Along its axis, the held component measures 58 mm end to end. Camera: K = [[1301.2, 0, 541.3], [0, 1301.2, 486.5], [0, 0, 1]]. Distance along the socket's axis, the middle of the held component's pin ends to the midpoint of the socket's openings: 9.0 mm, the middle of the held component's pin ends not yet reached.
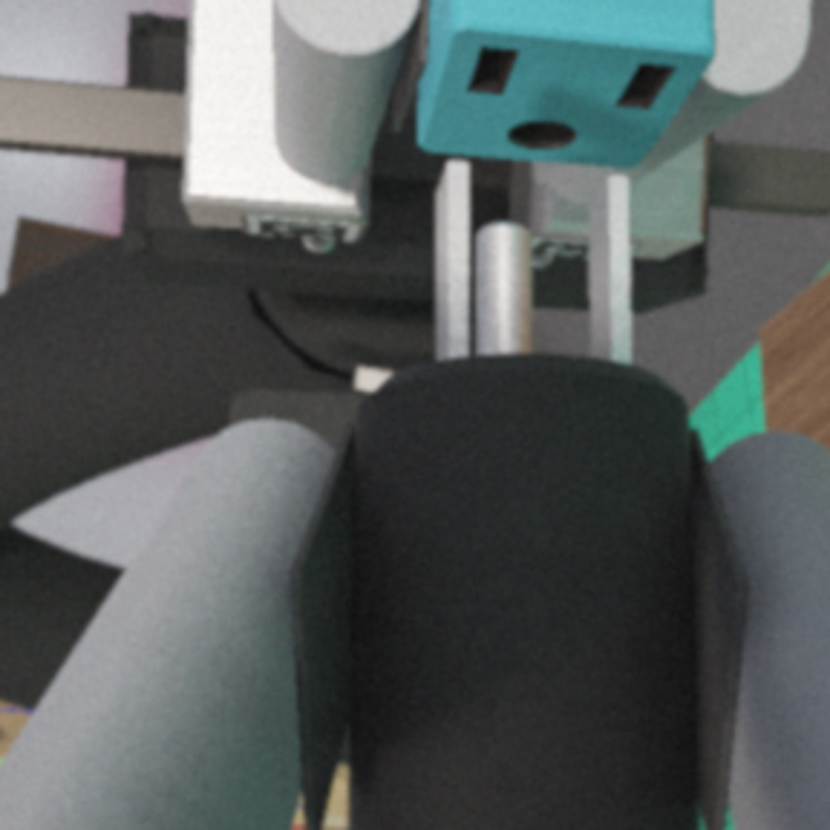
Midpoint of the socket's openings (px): x=555, y=107
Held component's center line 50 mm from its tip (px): x=521, y=820
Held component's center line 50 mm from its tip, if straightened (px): x=514, y=819
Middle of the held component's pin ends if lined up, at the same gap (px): x=555, y=207
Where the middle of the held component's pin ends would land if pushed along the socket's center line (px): x=518, y=104
